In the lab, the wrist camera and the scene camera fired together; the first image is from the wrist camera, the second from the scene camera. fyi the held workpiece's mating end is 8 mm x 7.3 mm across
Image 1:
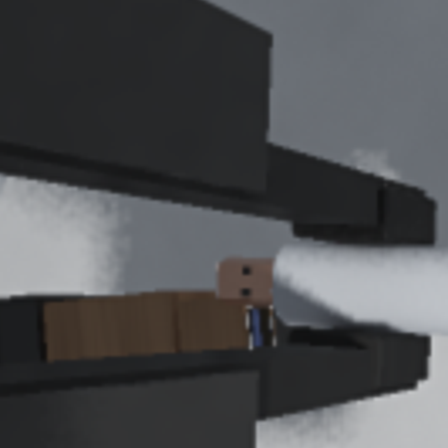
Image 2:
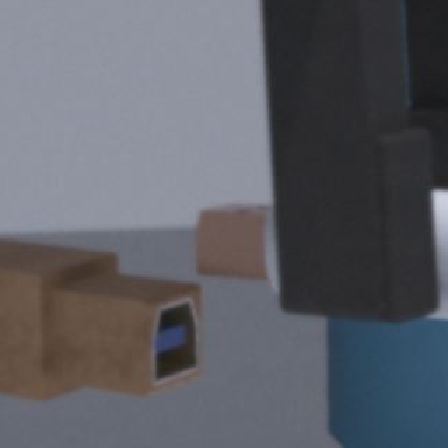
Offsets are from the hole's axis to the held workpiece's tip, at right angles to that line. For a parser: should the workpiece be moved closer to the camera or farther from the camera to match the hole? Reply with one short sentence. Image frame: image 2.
It should be moved closer to the camera.
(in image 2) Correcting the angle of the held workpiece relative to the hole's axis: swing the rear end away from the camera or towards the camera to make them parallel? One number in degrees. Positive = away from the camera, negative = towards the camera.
9
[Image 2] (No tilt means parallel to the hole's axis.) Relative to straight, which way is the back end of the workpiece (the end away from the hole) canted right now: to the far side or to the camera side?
Camera side
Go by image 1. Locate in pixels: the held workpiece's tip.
[229, 280]
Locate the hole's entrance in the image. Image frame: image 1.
[260, 327]
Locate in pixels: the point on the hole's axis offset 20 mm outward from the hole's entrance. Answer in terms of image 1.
[364, 317]
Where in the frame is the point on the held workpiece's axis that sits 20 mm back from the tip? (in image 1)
[335, 285]
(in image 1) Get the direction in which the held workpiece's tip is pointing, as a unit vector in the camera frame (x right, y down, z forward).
[-0.93, -0.05, 0.36]
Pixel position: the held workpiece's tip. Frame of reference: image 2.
[216, 237]
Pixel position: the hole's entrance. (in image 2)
[175, 339]
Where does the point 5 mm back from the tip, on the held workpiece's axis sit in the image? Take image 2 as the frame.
[250, 240]
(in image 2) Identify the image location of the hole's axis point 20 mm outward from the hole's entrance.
[333, 363]
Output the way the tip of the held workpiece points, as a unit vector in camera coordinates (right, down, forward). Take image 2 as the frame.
[-0.62, -0.01, 0.79]
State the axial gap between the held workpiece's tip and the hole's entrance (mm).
1
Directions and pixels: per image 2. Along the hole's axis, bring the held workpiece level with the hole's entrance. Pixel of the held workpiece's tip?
[211, 237]
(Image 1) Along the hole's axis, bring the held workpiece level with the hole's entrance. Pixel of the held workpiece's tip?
[225, 281]
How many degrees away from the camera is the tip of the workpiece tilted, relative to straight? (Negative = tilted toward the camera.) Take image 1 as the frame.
4°
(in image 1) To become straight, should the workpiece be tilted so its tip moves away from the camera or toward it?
It should be tilted so its tip moves toward the camera.
